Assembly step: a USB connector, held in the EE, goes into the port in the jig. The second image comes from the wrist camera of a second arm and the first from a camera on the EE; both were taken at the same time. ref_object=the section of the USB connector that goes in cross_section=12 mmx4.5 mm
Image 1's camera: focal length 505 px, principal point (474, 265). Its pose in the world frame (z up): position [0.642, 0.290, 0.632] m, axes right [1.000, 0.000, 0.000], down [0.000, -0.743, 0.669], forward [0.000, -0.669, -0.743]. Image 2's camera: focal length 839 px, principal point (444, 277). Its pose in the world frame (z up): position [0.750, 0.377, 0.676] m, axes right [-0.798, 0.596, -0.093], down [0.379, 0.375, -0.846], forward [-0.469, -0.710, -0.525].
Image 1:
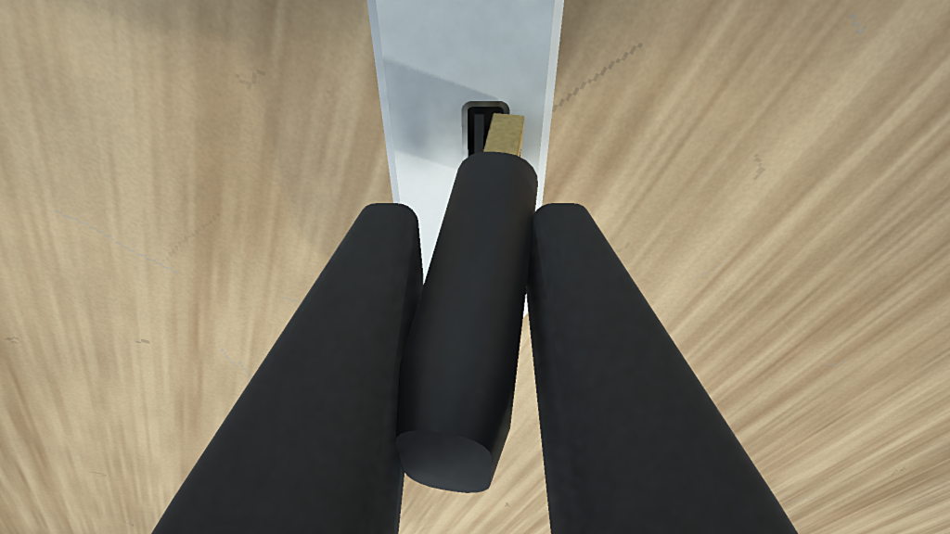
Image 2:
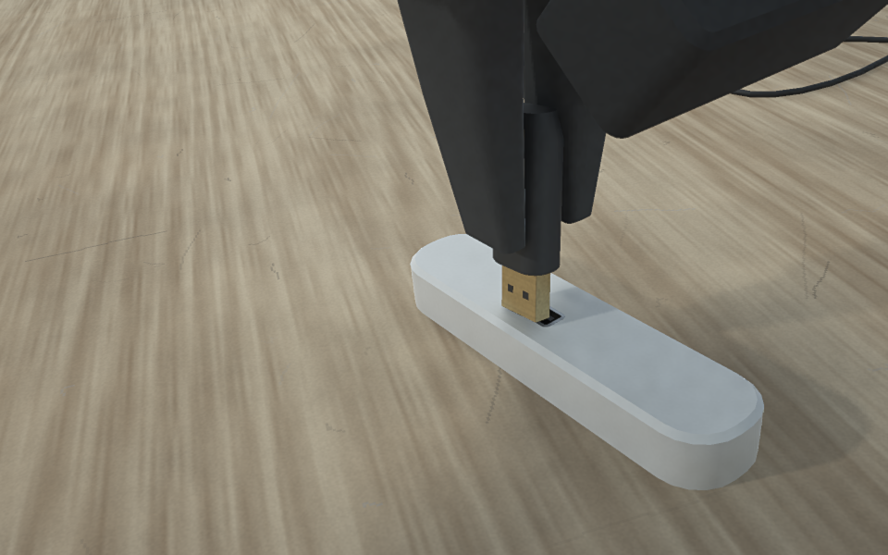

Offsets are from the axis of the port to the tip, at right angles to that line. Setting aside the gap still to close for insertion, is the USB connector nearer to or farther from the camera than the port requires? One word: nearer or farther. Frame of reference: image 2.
nearer
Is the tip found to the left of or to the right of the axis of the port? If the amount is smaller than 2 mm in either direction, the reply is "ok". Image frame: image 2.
Left
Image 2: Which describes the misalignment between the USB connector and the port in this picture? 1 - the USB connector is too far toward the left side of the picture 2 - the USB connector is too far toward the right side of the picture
1
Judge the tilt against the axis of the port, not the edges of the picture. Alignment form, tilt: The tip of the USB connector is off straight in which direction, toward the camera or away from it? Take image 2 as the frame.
The tip is off straight by 10° toward the camera.
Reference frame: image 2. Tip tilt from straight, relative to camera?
10° toward the camera.
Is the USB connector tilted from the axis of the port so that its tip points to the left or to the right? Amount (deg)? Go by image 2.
Left, 3 degrees
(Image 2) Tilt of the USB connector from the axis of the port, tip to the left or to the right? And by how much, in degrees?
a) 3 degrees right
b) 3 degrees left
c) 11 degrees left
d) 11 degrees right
b
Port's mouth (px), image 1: (485, 146)
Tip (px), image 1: (507, 149)
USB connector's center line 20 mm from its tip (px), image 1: (488, 244)
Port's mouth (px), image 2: (535, 309)
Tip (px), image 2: (525, 312)
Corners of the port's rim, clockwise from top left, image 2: (509, 303), (525, 295), (562, 316), (545, 325)
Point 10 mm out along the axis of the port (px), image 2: (533, 273)
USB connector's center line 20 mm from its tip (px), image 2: (526, 230)
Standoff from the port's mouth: 1 mm
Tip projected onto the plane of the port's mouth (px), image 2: (525, 315)
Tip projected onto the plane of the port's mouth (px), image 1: (506, 146)
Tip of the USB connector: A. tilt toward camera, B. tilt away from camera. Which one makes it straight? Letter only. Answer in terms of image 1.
B
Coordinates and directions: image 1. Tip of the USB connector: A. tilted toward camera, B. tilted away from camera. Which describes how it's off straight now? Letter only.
A
